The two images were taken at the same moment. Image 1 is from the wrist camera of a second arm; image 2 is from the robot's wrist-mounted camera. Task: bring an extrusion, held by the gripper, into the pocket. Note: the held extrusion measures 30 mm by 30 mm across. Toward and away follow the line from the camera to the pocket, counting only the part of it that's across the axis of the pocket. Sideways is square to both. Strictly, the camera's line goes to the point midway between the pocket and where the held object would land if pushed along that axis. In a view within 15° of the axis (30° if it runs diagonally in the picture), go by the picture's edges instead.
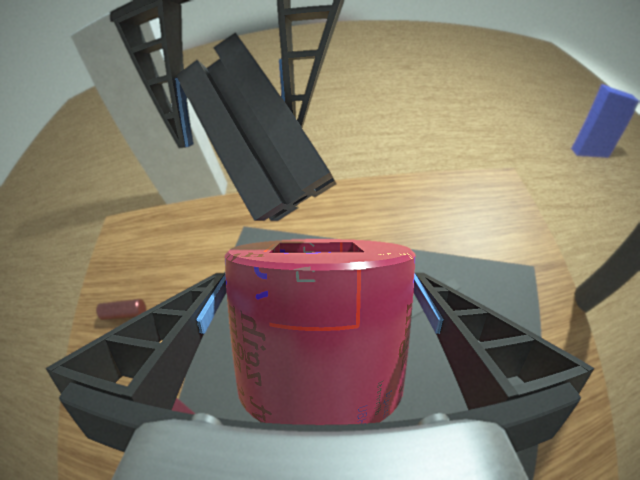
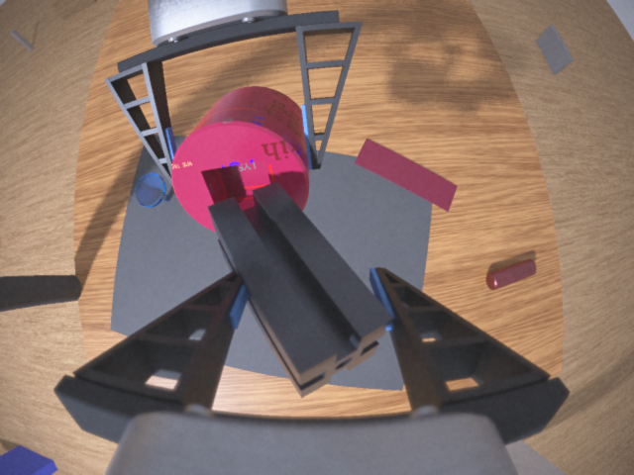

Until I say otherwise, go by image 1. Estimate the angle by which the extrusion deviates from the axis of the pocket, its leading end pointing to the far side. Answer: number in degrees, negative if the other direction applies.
-8
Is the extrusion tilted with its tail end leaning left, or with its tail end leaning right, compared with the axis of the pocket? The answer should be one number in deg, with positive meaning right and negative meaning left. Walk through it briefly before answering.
Leading end at (300, 200)
50 mm back along its center line: (239, 101)
If it were straight, that would be at (300, 76)
The difference has a component of 62.2 px left
At about 2.44 px/mm, that's 62.2 / 2.44 = 25.5 mm
Its tail end leans asin(25.5 / 50) = 31° that way, so its leading end points right
Answer: -31
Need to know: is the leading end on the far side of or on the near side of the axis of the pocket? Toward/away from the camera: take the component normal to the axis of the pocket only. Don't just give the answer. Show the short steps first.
Image 1: leading end at (300, 200), pocket at (316, 246)
Image 2: leading end at (247, 220), pocket at (240, 193)
Let g be the gap along the axis, d the offset away from image 1's camera, and s the offset to the right in image 1
s ≈ -6.0 mm
In image 1 it looks 17.4 mm out along the axis: 0.99 g + 0.12 d = 17.4
In image 2 it looks 10.1 mm out along the axis: 0.62 g + 0.67 d + 0.42 s = 10.1
Solving: g = 17.2 mm, d = 2.9 mm
Answer: Far side
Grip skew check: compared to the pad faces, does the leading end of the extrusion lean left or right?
Right
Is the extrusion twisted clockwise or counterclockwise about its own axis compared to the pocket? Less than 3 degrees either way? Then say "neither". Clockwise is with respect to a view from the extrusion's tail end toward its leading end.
Clockwise
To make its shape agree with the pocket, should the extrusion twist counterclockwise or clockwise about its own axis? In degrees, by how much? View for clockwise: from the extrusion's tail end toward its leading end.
Counterclockwise, 8 degrees
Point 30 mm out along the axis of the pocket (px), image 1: (316, 165)
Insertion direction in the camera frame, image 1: [0.01, 1.00, 0.10]
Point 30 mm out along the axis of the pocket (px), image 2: (226, 238)
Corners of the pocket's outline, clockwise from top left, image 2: (200, 171), (264, 160), (278, 214), (221, 220)
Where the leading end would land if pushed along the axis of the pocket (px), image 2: (254, 196)
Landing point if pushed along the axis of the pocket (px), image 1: (300, 245)
